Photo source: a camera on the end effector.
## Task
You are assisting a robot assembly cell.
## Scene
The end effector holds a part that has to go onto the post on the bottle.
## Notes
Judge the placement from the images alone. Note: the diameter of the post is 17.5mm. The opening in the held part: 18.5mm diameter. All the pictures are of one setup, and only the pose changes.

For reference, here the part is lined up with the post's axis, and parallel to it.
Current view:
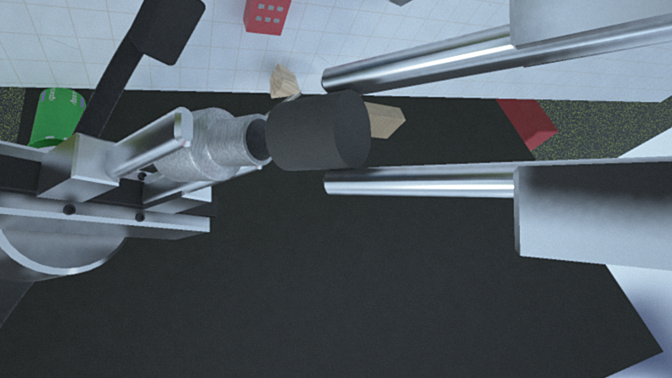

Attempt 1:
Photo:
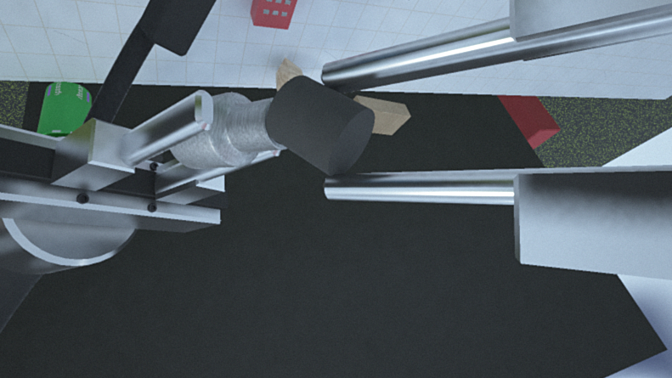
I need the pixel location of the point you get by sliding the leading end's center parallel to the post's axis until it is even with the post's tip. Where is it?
(272, 111)

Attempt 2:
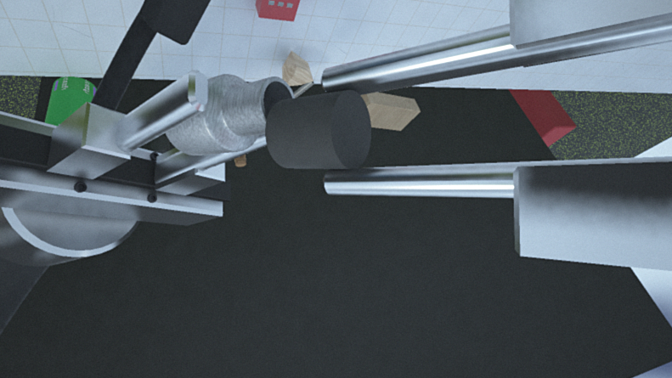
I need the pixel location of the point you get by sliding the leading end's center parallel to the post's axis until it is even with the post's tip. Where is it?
(284, 134)

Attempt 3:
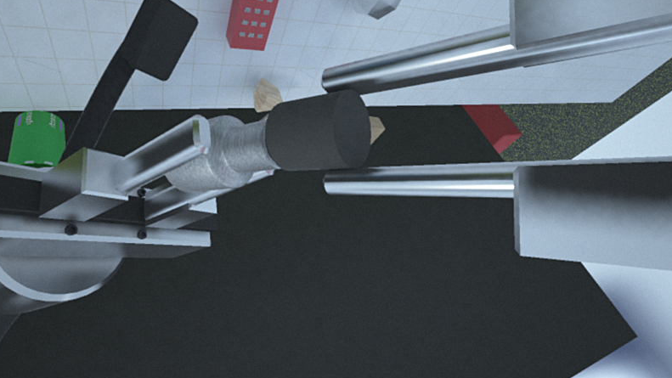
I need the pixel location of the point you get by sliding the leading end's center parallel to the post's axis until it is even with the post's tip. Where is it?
(268, 140)
